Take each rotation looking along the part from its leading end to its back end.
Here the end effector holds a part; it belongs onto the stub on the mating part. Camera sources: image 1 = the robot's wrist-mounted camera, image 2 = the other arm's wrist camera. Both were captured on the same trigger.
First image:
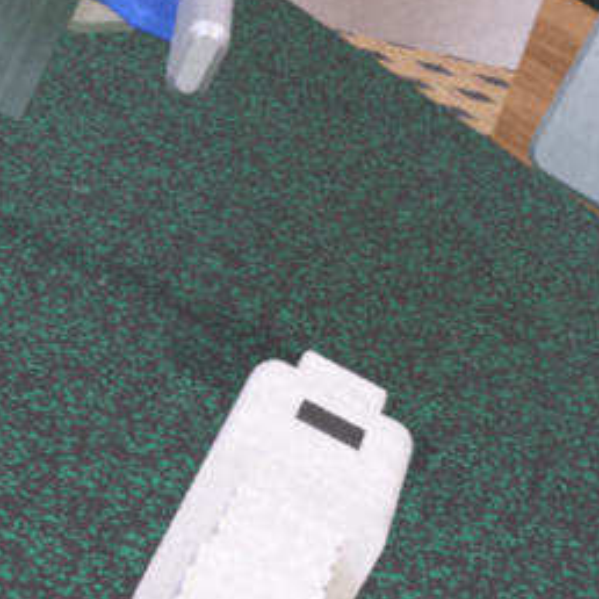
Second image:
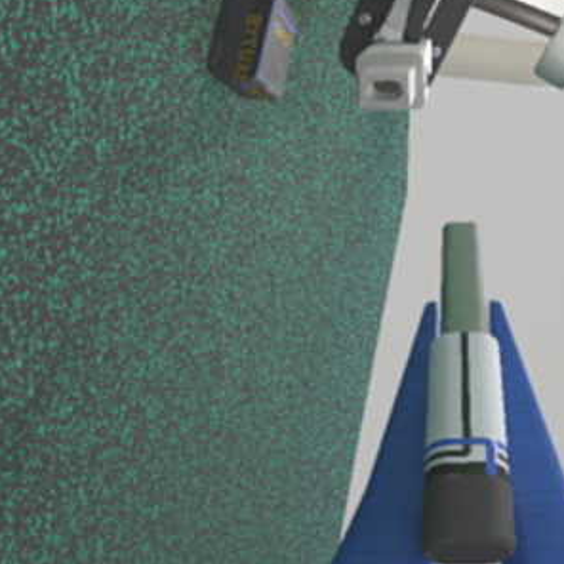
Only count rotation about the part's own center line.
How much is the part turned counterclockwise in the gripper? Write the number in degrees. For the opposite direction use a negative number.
+27

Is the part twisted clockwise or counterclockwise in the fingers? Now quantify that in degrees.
27° counterclockwise

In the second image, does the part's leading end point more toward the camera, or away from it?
Toward
